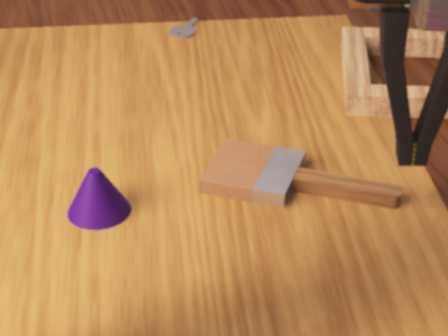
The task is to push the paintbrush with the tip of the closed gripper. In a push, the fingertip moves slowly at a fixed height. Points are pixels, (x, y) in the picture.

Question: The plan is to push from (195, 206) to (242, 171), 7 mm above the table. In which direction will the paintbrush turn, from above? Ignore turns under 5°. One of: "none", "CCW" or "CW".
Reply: CW
